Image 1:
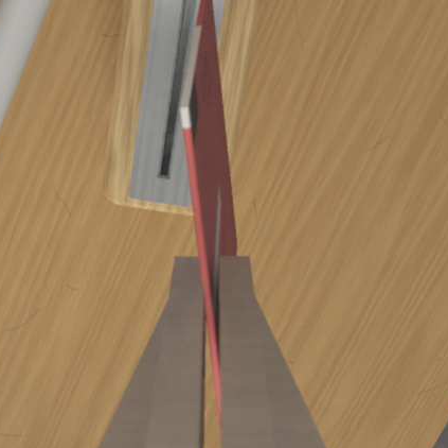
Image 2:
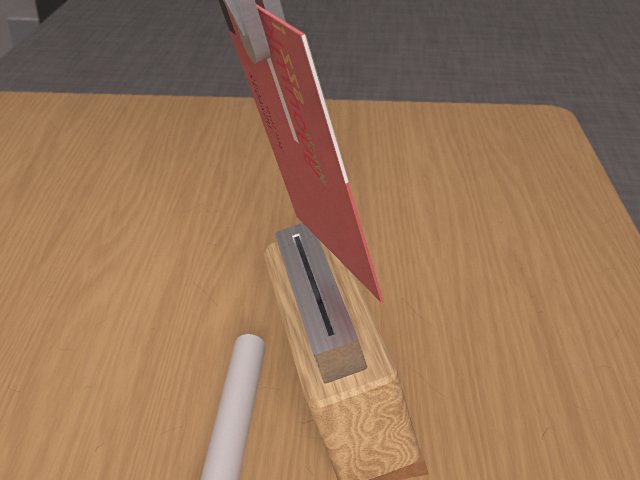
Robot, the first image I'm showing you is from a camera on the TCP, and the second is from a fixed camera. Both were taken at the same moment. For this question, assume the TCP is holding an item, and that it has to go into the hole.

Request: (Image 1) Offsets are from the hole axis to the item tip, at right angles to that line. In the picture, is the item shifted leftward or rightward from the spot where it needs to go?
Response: It's shifted rightward.
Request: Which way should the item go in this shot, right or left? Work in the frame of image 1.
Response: It should go left.
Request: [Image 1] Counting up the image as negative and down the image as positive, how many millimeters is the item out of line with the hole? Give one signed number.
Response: +10 mm
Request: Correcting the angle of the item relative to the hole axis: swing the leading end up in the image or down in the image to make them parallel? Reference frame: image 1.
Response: Down
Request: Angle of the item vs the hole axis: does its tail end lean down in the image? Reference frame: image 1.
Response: Yes
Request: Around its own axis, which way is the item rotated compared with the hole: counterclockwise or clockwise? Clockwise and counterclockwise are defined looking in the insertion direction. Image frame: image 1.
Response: Counterclockwise
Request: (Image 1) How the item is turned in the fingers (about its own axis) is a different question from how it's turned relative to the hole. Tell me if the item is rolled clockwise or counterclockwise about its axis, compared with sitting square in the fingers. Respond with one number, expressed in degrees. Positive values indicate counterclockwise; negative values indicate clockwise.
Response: 5
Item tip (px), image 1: x=222, y=115
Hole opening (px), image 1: x=182, y=49
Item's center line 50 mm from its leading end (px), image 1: x=216, y=211
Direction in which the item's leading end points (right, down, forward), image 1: [0.07, -0.47, 0.88]
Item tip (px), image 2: x=336, y=256
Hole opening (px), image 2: x=312, y=280
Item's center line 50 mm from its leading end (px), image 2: x=293, y=124
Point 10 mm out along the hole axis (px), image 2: x=304, y=257
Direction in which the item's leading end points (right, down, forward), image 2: [0.25, 0.73, 0.63]
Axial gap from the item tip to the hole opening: 13 mm
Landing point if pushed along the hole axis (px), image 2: x=346, y=286
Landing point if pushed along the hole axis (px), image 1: x=221, y=99
